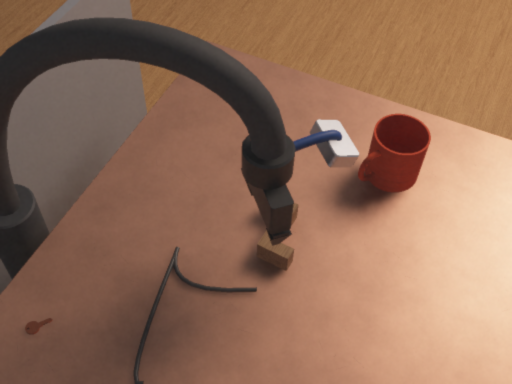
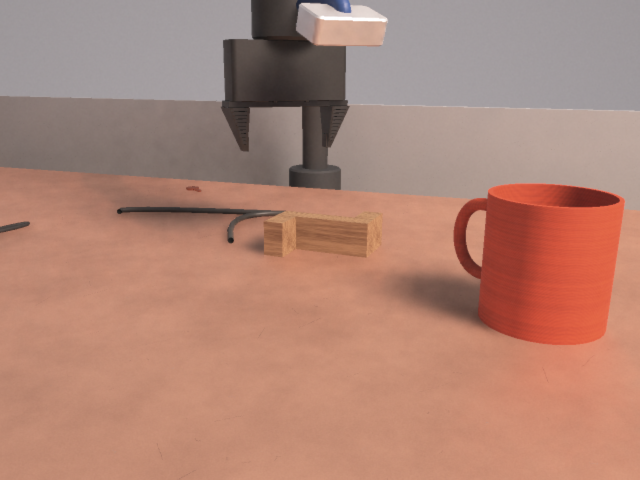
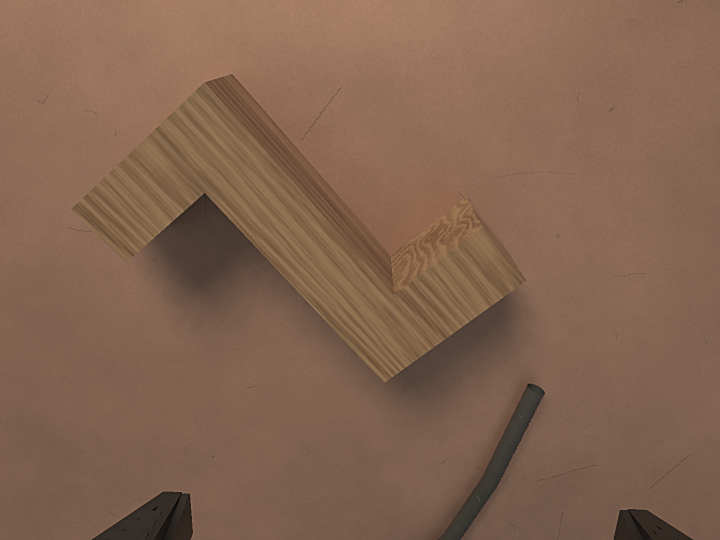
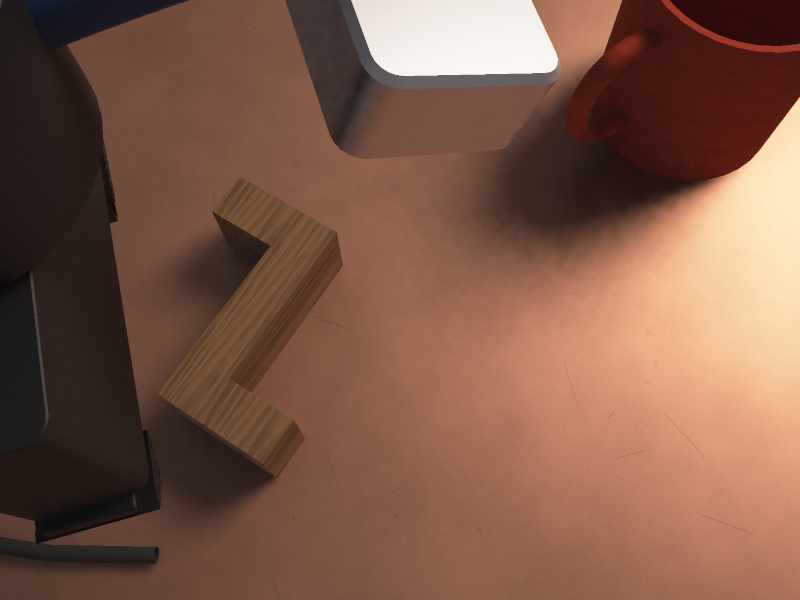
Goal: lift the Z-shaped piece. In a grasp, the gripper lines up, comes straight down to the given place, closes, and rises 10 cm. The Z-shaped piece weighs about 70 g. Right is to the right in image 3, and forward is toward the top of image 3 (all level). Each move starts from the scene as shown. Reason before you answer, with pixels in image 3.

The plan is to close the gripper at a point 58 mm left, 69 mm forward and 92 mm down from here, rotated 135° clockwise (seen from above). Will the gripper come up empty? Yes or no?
Open fingertips: (112, 207) and (299, 8)
Their height above the table: 10 mm
Way in: clear.
The fingers overlap it by 25 mm from their tips.
Width at the pads: 53 mm
Once gripped, the pads press on it about 5° from head-on.
Weight: about 70 g
Center of mass: (307, 227), 49 mm horizontally from the middle of where it's gripped
The pads can hold that.
Answer: No

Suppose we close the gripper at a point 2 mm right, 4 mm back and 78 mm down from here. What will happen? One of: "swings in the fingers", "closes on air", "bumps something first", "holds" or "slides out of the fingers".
Open fingertips: (264, 347) and (530, 357)
Their height above the table: 23 mm
Way in: clear.
The fingers overlap it by 11 mm from their tips.
They meet a corner or a slope.
That's too steep for friction to hold.
Answer: slides out of the fingers

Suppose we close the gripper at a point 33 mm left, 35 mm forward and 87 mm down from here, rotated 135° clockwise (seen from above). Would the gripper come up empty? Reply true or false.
Open fingertips: (196, 313) and (388, 133)
Their height above the table: 15 mm
Way in: clear.
The fingers overlap it by 20 mm from their tips.
Width at the pads: 20 mm
Once gripped, the pads press on it head-on.
Weight: about 70 g
Center of mass: (307, 227), 4 mm horizontally from the middle of where it's gripped
The pads can hold that.
Answer: false

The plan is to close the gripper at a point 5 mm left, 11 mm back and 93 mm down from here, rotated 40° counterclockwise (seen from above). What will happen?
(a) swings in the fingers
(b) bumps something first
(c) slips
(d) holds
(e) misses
Open fingertips: (283, 415) and (477, 280)
Their height above the table: 9 mm
Way in: a finger hits the Z-shaped piece at (488, 307).
Answer: b

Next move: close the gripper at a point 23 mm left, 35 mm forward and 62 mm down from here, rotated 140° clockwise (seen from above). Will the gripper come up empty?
Open fingertips: (197, 338) and (438, 159)
Their height above the table: 40 mm
Way in: clear.
Between the pads: nothing. They close 5 mm short of it.
Answer: Yes

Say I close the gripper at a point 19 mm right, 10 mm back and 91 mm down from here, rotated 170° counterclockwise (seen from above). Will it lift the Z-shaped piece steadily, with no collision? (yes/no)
Open fingertips: (322, 326) and (563, 376)
Their height above the table: 11 mm
Way in: clear.
The fingers overlap it by 24 mm from their tips.
They only catch its edge, so the first finger pushes it aside.
Answer: no
